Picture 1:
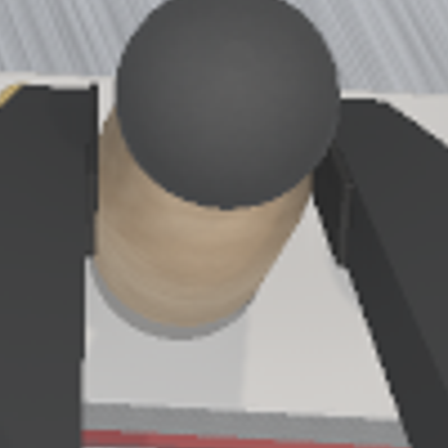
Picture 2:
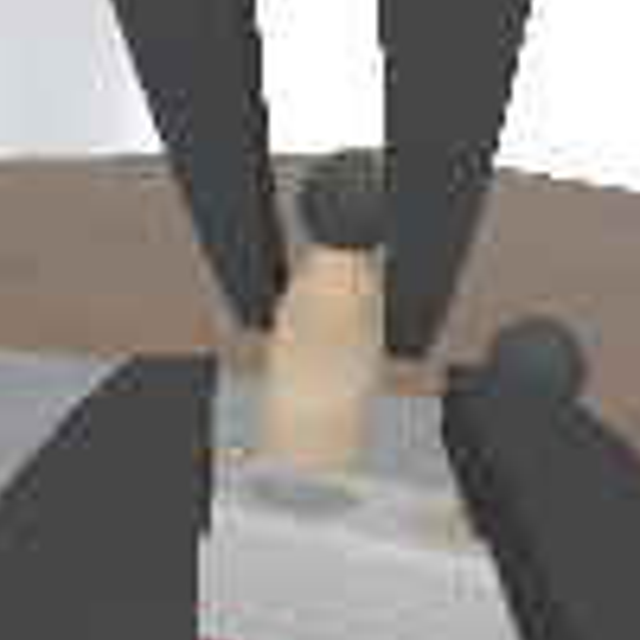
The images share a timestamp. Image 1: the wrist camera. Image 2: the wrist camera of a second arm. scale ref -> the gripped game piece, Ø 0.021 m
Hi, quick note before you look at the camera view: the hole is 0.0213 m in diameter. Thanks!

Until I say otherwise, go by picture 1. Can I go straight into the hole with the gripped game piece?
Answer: Yes. It's lined up and straight, so push it straight in.
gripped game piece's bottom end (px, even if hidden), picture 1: (181, 233)
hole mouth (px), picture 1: (176, 248)
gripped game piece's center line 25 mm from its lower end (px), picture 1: (201, 172)
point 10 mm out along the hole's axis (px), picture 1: (183, 228)
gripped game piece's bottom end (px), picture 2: (310, 457)
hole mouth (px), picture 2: (305, 494)
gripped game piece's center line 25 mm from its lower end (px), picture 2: (331, 328)
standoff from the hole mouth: 7 mm
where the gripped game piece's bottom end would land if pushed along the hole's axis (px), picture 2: (304, 494)
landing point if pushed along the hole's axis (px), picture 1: (176, 248)

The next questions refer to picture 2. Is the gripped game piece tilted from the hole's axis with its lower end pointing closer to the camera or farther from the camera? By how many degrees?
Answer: 0.1 degrees farther

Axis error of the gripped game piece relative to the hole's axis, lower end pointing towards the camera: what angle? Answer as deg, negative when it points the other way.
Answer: -0.1
